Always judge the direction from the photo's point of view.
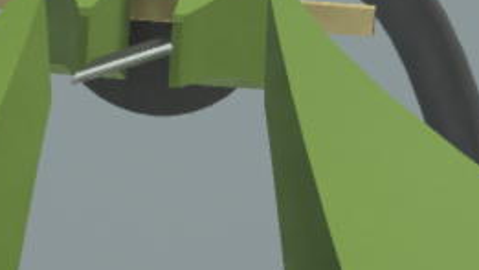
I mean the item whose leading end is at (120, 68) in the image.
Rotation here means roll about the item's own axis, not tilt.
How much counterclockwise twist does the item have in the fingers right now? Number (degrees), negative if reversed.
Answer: 22
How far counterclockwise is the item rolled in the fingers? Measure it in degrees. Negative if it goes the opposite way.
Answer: 22
